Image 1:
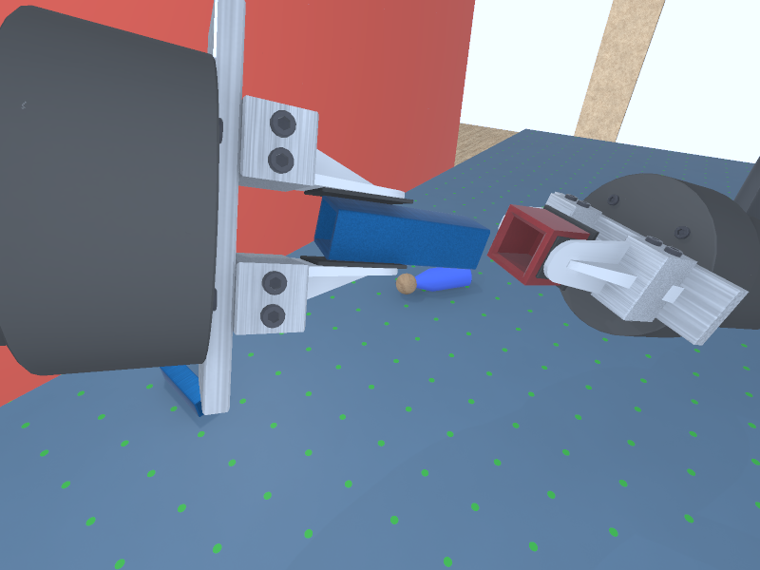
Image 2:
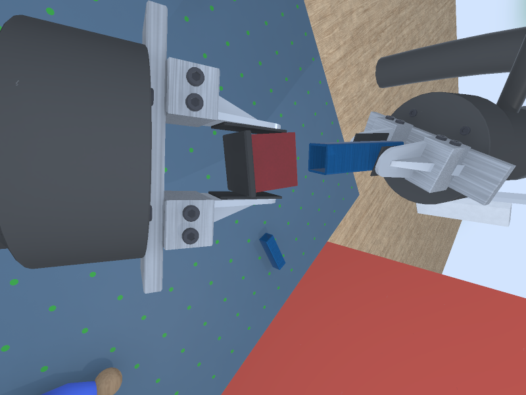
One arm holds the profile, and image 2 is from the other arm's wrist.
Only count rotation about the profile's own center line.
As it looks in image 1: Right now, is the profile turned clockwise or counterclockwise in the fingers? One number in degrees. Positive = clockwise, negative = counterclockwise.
19
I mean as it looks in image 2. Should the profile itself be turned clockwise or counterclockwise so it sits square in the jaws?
Clockwise
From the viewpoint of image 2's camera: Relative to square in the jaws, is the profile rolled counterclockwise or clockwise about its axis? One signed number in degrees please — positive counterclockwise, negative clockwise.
19
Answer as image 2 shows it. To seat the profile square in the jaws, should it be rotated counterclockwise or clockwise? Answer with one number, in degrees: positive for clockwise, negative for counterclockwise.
19
